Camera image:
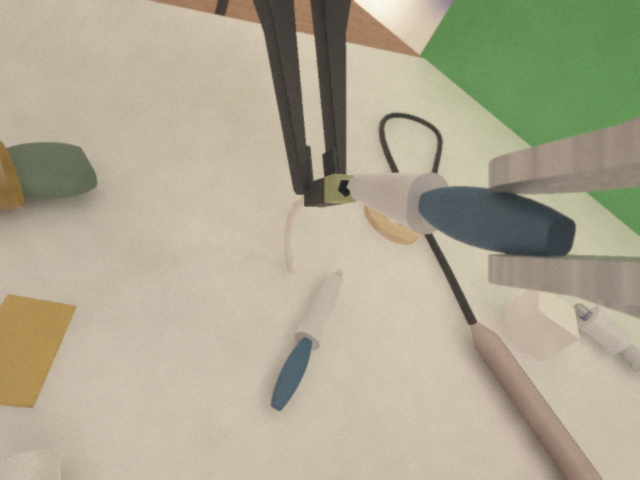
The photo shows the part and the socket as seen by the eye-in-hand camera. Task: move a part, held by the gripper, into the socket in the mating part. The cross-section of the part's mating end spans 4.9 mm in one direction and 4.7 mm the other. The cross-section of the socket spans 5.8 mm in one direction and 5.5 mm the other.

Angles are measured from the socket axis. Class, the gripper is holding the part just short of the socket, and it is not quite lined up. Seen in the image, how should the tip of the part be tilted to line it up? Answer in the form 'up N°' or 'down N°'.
down 7.8°
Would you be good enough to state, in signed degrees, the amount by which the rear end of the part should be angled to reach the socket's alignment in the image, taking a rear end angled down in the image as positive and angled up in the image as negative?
-7.8°
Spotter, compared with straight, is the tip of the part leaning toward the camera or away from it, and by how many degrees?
Away from the camera, 16.3°
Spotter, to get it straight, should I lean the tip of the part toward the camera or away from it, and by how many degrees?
Toward the camera, 16.3°
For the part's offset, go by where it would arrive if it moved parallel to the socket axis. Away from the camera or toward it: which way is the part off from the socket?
away
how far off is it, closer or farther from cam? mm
farther, 2.0 mm
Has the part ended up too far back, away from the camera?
Yes
